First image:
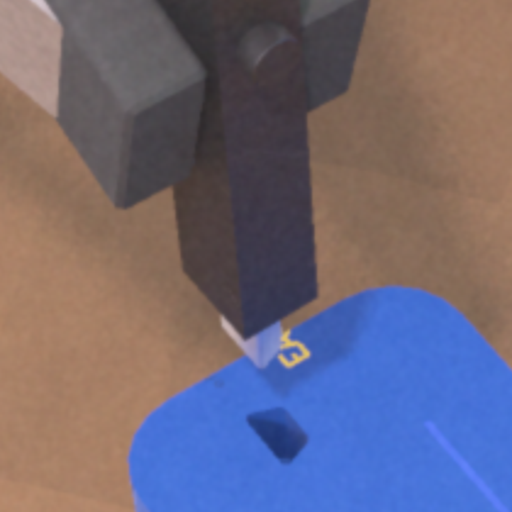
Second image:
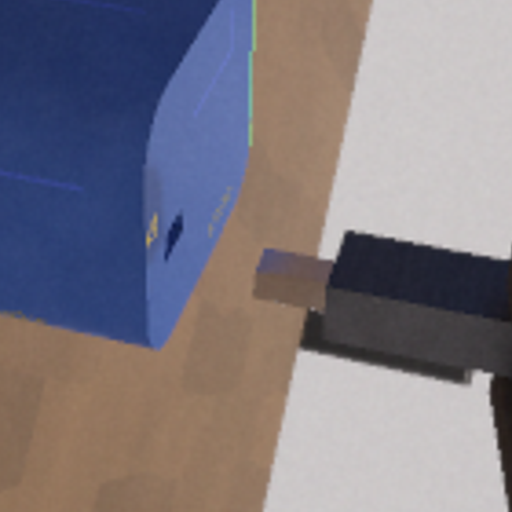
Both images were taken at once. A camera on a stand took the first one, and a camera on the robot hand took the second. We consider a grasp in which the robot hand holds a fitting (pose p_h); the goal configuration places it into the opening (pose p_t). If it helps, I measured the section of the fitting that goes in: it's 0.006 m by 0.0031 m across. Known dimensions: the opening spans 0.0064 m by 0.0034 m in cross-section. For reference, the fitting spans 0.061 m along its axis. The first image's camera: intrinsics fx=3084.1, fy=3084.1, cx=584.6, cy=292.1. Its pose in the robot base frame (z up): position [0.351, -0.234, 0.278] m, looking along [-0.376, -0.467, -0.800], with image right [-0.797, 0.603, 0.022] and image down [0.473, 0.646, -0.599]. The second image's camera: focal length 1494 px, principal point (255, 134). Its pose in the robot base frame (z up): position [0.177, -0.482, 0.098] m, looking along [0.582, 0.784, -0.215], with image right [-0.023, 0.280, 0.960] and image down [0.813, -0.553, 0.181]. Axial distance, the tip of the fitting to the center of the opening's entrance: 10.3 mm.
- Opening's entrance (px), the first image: (280, 432)
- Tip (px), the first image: (255, 339)
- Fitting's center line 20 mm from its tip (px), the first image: (241, 192)
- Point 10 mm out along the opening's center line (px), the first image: (273, 364)
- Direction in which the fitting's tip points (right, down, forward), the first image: [-0.03, 0.59, 0.81]
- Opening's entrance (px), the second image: (174, 233)
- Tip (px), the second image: (259, 269)
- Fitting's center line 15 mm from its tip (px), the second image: (403, 297)
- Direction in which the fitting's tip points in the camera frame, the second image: [-0.96, -0.17, 0.20]
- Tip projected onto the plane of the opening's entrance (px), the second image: (165, 249)
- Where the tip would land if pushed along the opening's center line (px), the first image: (262, 409)

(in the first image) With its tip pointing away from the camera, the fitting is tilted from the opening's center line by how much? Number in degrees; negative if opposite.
0.9

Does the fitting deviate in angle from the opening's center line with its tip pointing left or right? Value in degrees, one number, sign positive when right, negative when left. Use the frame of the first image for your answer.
-0.5

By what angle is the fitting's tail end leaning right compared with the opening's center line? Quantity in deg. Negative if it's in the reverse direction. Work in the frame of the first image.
0.5

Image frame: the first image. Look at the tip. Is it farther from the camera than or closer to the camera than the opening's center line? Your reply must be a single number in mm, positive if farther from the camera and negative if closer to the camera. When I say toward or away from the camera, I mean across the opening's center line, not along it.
2.6

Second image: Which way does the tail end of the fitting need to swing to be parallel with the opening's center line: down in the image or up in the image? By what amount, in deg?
0.7° down
